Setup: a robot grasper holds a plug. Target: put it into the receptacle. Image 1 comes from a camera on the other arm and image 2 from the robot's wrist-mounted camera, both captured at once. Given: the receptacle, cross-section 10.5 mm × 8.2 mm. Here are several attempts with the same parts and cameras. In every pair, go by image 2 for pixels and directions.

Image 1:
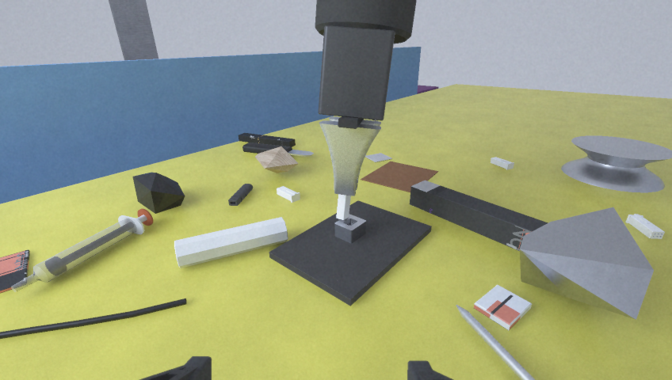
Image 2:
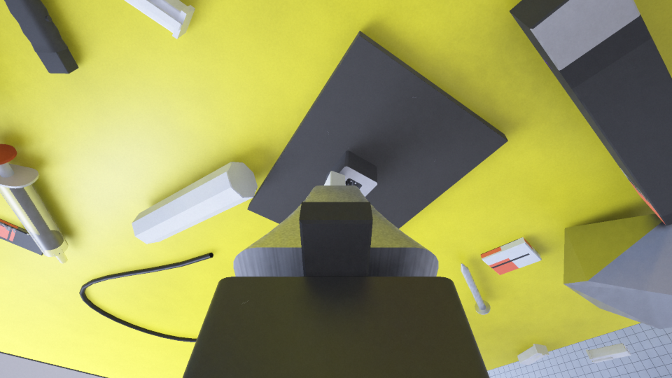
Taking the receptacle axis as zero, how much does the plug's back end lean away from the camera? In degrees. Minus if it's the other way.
-9

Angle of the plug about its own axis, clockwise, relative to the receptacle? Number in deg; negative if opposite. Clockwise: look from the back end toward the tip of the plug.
-10

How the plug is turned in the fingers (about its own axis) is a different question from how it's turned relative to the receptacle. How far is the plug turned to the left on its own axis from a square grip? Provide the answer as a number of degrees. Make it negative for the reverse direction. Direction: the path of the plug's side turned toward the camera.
-22

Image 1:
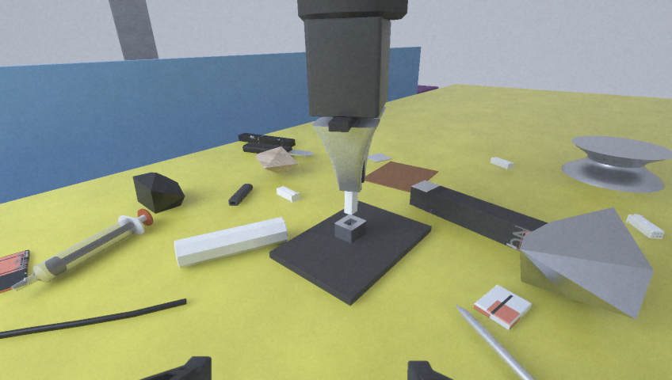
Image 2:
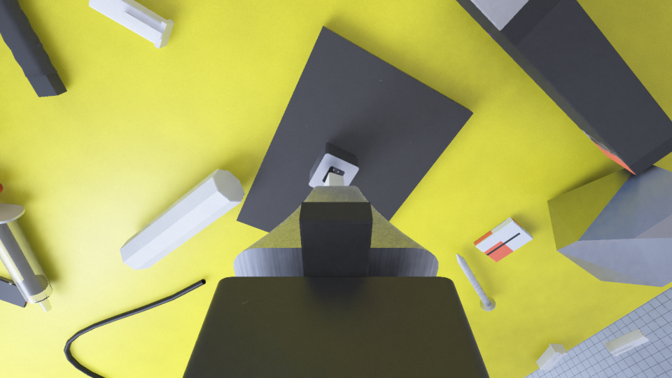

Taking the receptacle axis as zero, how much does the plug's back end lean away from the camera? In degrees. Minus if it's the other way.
-2

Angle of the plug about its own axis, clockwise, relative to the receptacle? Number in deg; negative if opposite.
-7

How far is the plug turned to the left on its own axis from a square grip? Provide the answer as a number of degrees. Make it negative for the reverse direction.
-21
